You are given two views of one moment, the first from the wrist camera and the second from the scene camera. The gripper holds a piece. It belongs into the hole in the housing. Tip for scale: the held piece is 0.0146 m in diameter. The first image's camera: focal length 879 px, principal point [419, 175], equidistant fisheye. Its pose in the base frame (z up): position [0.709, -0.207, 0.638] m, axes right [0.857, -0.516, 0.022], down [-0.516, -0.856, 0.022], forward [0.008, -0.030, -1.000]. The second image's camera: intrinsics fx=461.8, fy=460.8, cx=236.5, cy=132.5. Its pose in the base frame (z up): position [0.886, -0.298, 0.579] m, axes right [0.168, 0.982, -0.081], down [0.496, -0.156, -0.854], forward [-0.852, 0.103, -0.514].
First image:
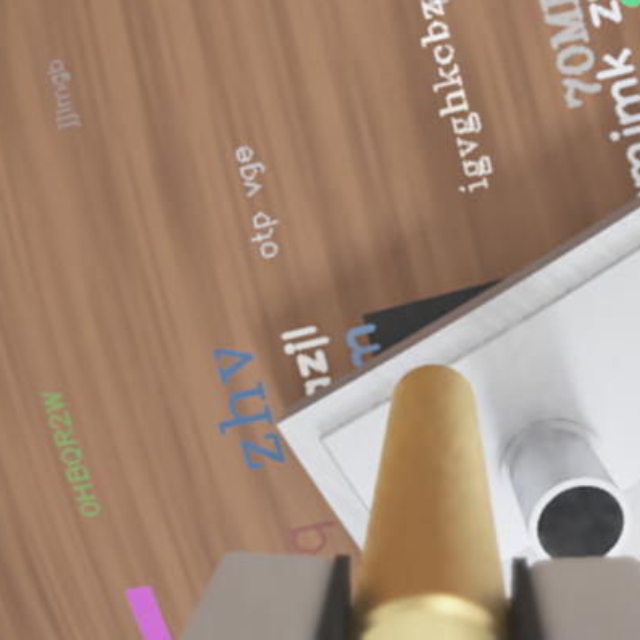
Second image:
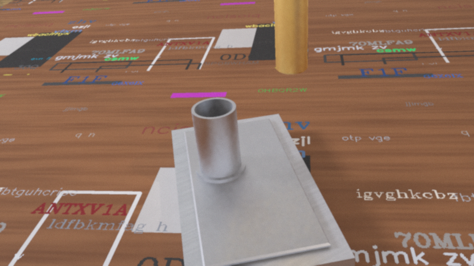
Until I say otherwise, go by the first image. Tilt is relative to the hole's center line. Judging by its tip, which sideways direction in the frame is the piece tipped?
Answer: Right
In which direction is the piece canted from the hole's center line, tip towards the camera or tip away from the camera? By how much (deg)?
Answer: away, 0.8 degrees
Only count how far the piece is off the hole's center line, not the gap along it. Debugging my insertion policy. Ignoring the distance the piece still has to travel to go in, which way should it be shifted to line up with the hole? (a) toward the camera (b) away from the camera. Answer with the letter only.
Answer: b
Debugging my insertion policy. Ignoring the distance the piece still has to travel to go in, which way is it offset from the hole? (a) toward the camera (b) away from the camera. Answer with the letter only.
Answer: a
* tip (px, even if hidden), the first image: [433, 403]
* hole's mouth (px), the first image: [580, 526]
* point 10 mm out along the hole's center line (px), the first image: [591, 547]
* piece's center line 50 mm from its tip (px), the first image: [431, 518]
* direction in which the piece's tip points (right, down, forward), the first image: [0.02, -0.02, 1.00]
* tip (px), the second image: [291, 69]
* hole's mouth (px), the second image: [213, 107]
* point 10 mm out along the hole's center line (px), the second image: [211, 87]
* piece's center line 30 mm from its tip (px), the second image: [291, 4]
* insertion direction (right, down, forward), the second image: [0.08, 0.85, 0.51]
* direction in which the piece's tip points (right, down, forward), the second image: [0.07, 0.87, 0.48]
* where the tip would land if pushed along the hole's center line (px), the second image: [292, 85]
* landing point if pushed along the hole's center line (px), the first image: [431, 390]
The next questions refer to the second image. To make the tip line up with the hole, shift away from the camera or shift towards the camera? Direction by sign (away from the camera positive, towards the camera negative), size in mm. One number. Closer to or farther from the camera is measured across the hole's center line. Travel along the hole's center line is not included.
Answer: -17
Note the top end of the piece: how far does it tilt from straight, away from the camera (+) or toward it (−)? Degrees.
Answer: 2.2°
